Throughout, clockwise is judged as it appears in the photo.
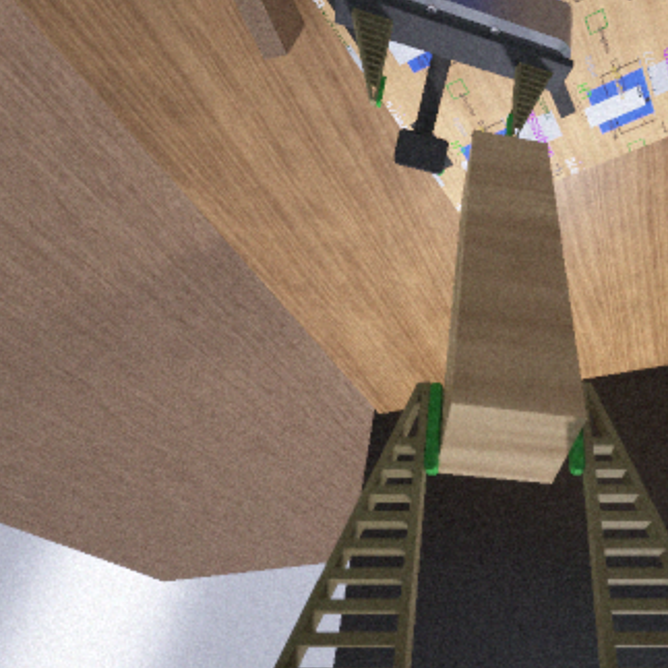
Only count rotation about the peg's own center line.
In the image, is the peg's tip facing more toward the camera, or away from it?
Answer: away
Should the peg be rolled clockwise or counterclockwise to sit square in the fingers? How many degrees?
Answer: 11° counterclockwise
